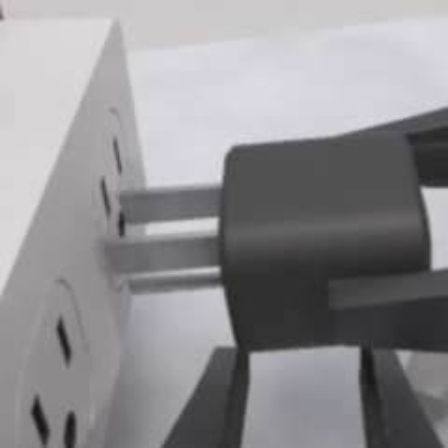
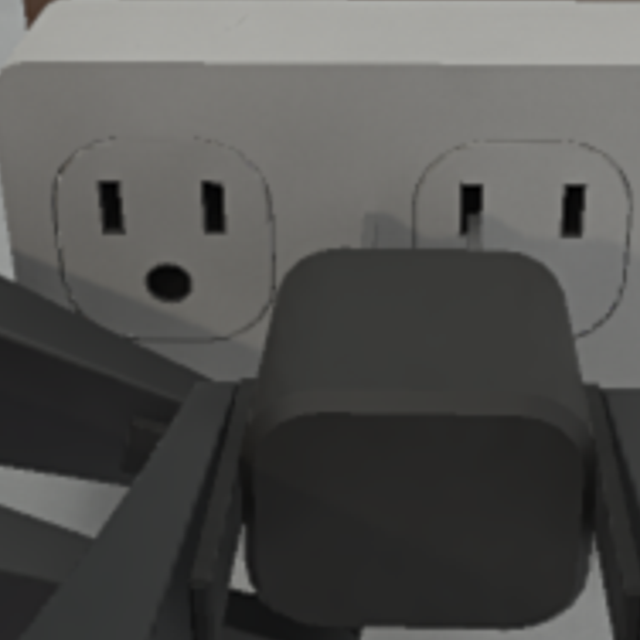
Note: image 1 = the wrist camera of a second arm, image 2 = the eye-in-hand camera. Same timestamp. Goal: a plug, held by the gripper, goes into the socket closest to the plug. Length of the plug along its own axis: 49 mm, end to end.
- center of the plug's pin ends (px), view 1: [122, 255]
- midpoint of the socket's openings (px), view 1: [116, 200]
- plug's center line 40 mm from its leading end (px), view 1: [363, 235]
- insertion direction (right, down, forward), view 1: [-1.00, 0.03, -0.03]
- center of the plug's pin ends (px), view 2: [421, 272]
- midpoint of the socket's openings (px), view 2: [520, 246]
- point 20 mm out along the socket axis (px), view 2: [534, 338]
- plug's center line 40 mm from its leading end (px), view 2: [418, 466]
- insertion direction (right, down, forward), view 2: [0.00, -0.43, 0.90]
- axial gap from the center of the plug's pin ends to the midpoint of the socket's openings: 2.6 mm
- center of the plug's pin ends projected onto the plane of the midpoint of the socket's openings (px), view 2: [420, 261]
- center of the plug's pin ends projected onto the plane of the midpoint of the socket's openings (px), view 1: [107, 256]
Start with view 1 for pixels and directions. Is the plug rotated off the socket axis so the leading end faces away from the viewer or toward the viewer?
away
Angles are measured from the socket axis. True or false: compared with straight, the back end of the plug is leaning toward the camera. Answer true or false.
true
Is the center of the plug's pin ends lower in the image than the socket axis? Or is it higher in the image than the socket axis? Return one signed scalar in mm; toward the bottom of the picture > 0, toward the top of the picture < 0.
9.6
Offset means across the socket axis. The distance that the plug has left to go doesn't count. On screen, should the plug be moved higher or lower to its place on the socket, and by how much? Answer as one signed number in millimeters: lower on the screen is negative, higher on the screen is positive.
+9.6 mm
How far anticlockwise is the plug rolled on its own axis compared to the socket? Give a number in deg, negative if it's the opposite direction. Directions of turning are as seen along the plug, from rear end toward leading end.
0
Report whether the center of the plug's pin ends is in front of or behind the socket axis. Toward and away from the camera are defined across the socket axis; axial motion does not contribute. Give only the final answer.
in front
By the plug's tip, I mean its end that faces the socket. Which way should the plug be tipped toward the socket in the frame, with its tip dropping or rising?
rising
